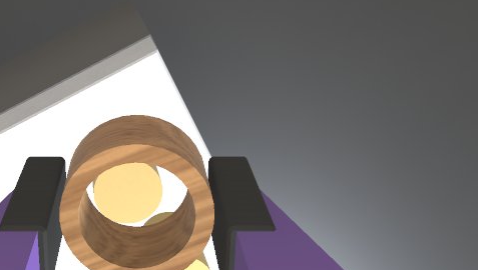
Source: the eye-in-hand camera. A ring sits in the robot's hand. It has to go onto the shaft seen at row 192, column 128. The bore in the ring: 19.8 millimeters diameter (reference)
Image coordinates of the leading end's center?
(136, 179)
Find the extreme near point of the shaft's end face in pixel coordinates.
(121, 160)
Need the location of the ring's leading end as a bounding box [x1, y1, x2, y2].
[68, 114, 205, 240]
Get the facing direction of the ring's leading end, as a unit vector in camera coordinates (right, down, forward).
[0.00, -0.38, 0.93]
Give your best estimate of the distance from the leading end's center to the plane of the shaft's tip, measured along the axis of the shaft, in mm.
23.5 mm
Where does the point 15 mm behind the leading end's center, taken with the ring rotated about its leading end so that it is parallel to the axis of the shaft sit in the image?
(144, 212)
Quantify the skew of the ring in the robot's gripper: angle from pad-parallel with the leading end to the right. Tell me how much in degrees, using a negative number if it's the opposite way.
0
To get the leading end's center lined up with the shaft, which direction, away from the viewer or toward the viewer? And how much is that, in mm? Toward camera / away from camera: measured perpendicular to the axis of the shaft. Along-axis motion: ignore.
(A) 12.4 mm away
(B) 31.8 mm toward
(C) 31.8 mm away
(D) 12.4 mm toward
A
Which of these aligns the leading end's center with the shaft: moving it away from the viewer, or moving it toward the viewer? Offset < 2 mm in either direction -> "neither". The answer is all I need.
away
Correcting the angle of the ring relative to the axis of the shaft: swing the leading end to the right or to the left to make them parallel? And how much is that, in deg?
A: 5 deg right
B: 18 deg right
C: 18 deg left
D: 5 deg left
D
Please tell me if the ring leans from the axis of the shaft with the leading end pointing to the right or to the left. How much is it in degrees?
right, 5 deg
